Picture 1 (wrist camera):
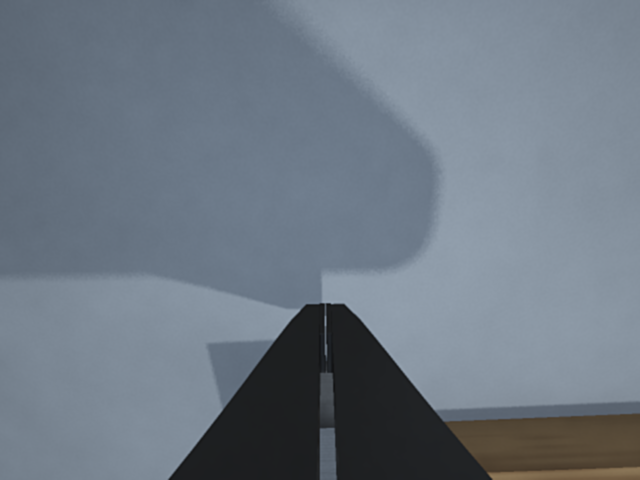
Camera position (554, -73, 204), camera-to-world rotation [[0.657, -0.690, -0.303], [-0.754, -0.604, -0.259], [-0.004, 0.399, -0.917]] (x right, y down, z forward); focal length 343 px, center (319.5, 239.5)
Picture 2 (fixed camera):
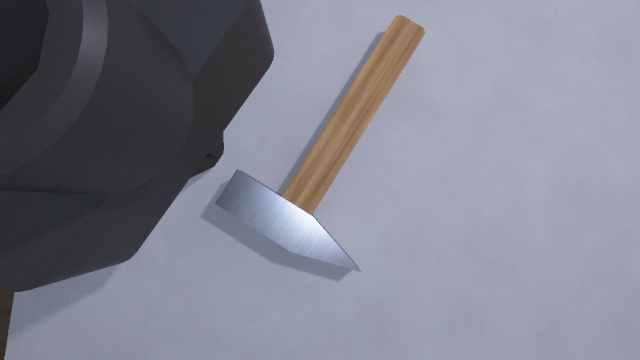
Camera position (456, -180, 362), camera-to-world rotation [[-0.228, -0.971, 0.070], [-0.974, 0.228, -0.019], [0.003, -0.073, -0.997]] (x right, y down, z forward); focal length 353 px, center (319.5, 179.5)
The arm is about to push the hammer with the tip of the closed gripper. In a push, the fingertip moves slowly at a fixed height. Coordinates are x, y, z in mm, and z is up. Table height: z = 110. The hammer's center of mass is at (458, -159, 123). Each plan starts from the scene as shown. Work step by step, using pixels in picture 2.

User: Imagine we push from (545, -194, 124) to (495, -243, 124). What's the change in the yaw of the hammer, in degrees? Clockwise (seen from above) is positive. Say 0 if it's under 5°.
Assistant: Center of mass: (288, 210)
Path: (310, 76) to (396, 129)
Looking along the push, its line passes 86 mm left of the center of mass.
Pushing on the left turns it clockwise.
Answer: 29

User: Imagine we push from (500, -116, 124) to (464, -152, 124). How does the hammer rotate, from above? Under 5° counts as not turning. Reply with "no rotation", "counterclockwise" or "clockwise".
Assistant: Center of mass: (288, 210)
Path: (213, 163) to (276, 204)
Looking along the push, its line passes 1 mm right of the center of mass.
That leaves almost no lever to turn it.
Answer: no rotation
